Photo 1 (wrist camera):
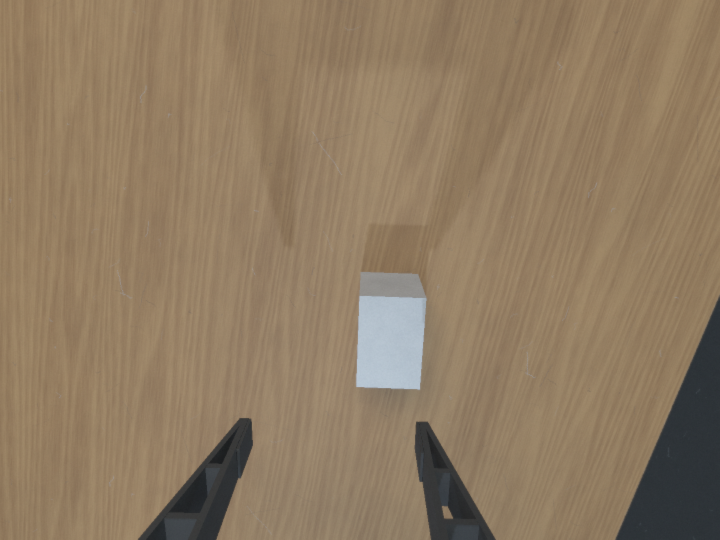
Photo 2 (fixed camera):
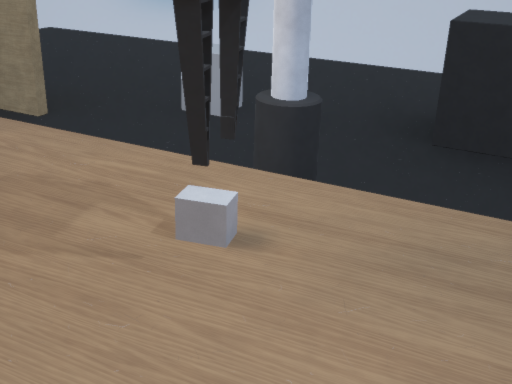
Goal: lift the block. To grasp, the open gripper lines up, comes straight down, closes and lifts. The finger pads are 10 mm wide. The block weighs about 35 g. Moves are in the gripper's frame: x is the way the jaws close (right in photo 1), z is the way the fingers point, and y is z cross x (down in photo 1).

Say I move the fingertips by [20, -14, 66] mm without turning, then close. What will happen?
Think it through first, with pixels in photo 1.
Open fingertips: [326, 321] and [446, 323]
Their height above the table: 13 mm
Way in: clear.
The fingers overlap it by 22 mm from their tips.
Width at the pads: 26 mm
Once gripped, the pads press on it head-on.
Weight: about 35 g
Center of mass: [388, 327], 1 mm horizontally from the middle of where it's gripped
The pads can hold that.
Answer: It's held firmly, and lifts cleanly.

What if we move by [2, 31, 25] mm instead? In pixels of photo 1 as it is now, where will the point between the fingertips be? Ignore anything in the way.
[344, 463]

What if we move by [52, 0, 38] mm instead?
[465, 381]
